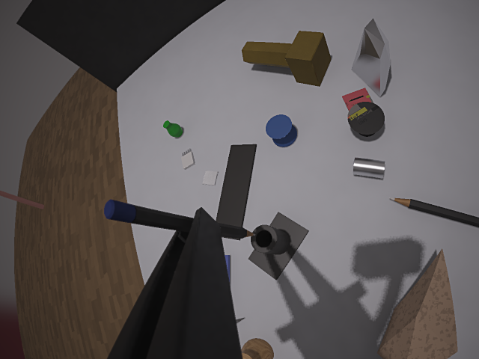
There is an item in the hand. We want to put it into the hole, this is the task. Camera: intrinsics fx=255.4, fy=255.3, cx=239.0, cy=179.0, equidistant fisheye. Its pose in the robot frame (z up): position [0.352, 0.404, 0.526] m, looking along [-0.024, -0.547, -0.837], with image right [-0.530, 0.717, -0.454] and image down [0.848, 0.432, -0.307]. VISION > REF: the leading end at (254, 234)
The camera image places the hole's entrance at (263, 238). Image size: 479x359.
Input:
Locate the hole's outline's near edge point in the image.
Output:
(271, 240)

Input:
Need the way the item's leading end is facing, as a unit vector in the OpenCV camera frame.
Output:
[0.52, 0.25, 0.81]

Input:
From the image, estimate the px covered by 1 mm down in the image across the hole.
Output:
1.1

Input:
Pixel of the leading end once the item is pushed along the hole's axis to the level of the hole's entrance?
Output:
(258, 235)

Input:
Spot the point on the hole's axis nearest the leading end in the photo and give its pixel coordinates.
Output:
(260, 237)

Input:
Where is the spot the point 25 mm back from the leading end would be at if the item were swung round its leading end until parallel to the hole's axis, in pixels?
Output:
(242, 231)

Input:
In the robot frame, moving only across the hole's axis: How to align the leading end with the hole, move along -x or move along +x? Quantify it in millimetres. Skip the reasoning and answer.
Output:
0 mm

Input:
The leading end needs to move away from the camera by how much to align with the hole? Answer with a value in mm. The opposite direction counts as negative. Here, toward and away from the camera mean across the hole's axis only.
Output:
-6

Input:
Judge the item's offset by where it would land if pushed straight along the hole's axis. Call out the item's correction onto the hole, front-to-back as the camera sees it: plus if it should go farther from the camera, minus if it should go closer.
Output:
-6 mm

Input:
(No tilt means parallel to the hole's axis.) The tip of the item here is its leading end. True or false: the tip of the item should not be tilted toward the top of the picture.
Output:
True

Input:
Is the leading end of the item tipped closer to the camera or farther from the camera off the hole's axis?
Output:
closer

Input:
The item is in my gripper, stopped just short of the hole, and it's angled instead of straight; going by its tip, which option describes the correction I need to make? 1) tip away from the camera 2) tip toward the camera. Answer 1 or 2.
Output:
1

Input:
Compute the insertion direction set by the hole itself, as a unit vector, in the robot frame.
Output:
[0.00, 0.00, -1.00]

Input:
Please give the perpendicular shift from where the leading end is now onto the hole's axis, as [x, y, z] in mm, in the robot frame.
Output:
[-0.5, 5.6, 0.0]

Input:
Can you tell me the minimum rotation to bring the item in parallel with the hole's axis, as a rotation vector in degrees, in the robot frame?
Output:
[-2, -5, 0]

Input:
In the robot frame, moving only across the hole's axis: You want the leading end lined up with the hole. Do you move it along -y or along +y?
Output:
+y

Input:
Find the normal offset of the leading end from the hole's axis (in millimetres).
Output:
6
